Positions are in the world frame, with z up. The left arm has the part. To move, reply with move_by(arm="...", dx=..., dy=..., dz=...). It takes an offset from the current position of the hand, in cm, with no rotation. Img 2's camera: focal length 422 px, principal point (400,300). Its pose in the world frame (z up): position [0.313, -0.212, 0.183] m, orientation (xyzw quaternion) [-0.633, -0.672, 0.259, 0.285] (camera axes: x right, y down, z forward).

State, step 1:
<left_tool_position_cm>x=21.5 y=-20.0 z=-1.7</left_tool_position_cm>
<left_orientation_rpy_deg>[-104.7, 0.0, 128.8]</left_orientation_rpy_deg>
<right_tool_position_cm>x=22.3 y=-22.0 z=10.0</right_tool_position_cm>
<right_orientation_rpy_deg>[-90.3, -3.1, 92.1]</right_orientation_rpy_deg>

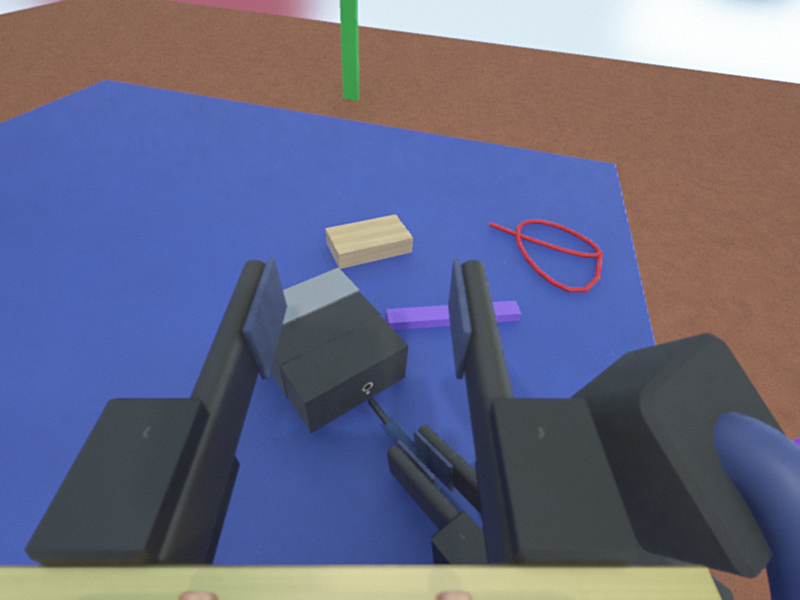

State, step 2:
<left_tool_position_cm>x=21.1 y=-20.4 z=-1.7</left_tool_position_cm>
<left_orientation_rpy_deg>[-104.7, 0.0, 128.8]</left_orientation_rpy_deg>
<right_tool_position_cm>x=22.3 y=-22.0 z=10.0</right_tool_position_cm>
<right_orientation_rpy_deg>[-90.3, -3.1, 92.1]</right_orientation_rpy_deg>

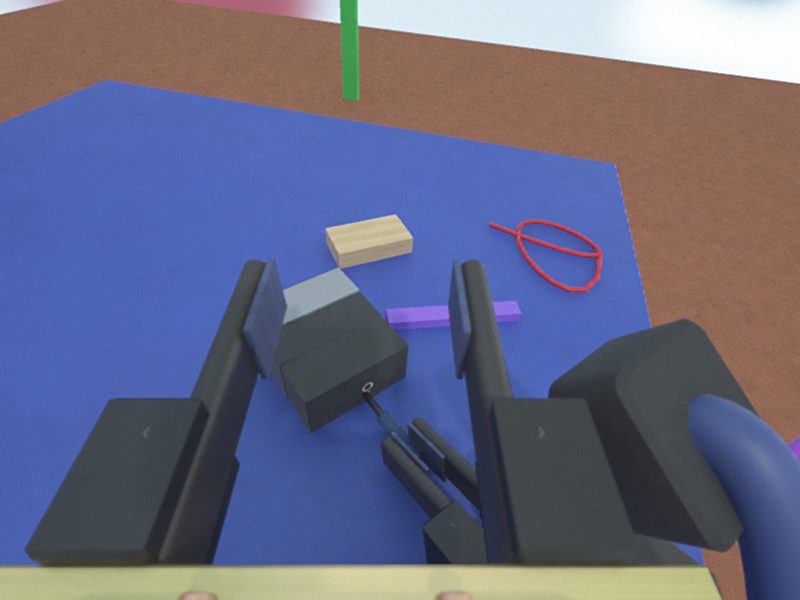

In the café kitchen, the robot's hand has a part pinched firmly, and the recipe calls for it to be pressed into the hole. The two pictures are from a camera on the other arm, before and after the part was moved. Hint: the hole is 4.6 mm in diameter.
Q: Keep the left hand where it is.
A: move_by(arm="left", dx=0.0, dy=0.0, dz=0.0)

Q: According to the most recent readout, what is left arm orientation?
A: [-104.7, 0.0, 128.8]

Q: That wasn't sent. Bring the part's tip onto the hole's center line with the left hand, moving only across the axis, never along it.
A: move_by(arm="left", dx=-0.1, dy=0.2, dz=0.4)
